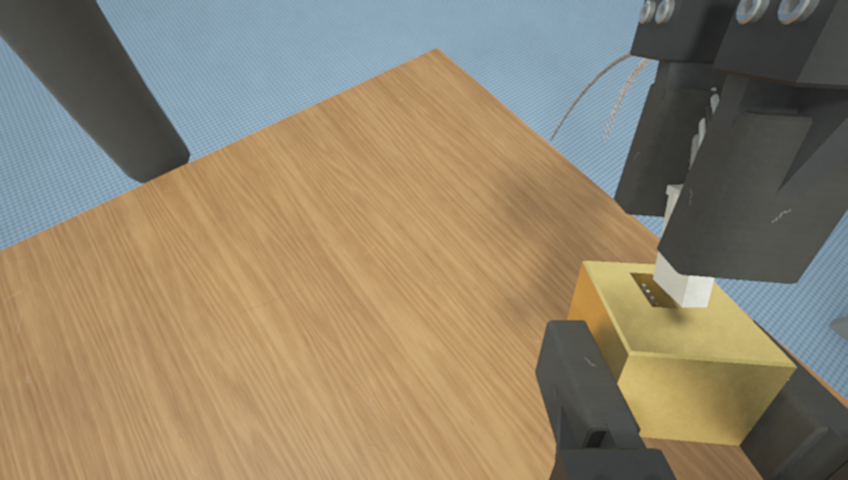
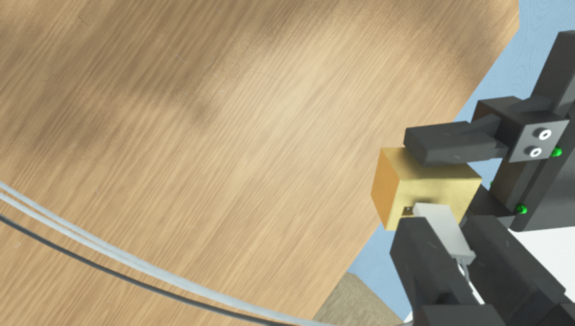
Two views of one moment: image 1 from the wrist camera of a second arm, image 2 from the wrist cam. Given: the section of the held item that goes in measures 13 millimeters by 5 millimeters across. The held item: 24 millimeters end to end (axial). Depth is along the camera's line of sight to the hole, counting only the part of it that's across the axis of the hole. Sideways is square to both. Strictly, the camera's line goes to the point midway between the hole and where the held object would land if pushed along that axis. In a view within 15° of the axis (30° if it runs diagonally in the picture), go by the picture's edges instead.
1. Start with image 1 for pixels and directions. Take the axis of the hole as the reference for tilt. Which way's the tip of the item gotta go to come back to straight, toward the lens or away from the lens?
Away
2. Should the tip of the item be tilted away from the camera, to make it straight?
Yes
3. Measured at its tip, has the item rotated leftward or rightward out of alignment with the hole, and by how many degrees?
Rightward, 8°
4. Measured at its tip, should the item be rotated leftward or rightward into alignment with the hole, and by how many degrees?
Leftward, 8°
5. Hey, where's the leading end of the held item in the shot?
(677, 293)
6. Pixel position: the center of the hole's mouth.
(652, 289)
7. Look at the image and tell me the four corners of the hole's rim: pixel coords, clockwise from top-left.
(628, 272), (652, 273), (678, 308), (651, 307)
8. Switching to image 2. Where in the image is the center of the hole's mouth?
(418, 211)
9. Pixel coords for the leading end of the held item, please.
(430, 207)
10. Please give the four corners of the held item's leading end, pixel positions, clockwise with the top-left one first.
(415, 202), (448, 204), (444, 212), (412, 210)
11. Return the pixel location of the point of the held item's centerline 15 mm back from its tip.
(441, 237)
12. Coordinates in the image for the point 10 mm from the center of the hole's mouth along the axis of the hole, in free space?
(428, 228)
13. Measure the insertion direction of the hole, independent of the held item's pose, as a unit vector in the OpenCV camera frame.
[0.00, -0.56, 0.83]
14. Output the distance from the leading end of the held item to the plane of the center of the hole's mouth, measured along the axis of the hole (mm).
1.7 mm
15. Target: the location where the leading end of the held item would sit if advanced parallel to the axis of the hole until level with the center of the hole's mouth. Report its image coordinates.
(428, 204)
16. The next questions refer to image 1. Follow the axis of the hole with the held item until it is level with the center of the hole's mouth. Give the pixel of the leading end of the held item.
(675, 298)
